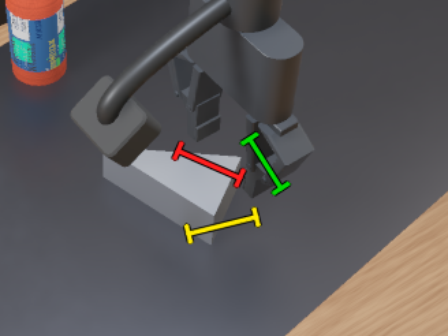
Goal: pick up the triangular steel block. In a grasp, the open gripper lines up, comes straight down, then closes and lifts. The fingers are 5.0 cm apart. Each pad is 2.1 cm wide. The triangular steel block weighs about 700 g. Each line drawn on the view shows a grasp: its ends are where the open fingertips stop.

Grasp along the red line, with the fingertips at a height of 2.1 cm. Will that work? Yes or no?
No
